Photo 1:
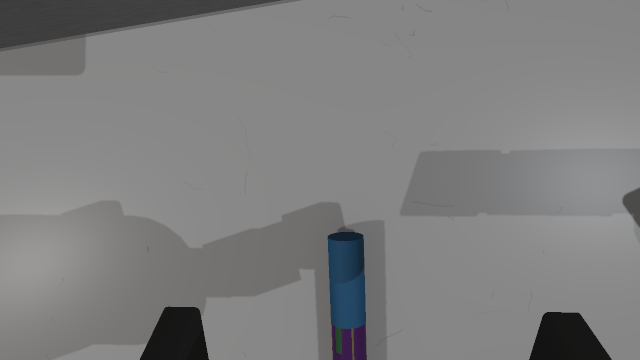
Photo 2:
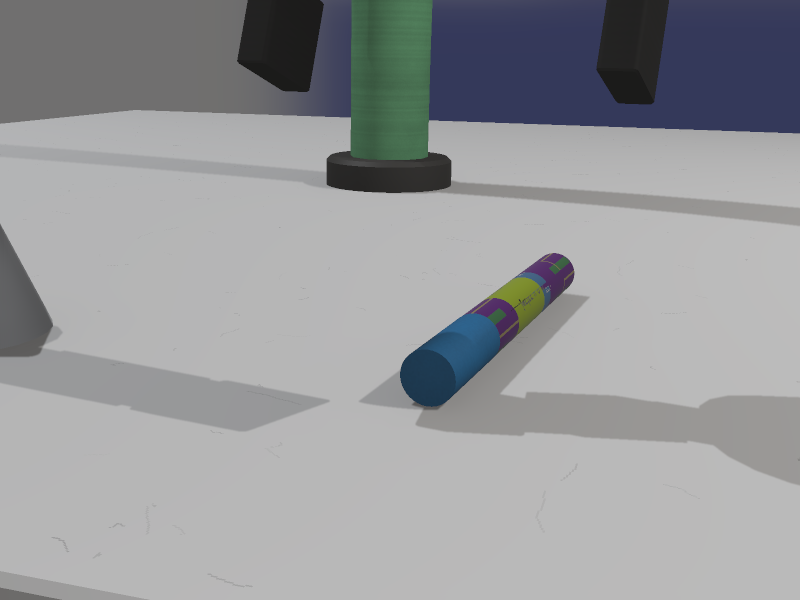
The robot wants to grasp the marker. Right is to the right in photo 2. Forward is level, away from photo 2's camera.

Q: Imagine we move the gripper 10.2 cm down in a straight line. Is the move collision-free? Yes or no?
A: No
